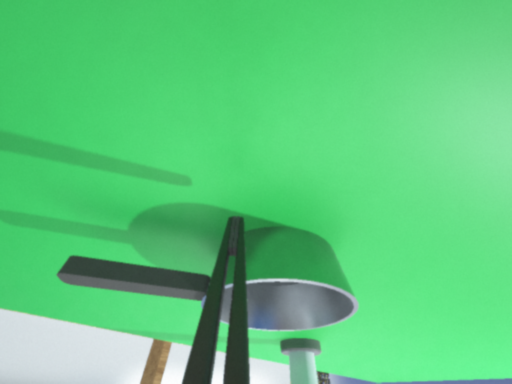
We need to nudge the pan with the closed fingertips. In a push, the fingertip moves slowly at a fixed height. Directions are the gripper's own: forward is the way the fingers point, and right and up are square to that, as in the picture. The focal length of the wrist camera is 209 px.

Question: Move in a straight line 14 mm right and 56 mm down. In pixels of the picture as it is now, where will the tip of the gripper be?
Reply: (258, 263)

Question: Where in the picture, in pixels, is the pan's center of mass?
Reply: (268, 276)

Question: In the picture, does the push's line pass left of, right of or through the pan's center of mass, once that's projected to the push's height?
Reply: Through it

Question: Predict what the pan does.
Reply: It slides along with almost no turn.
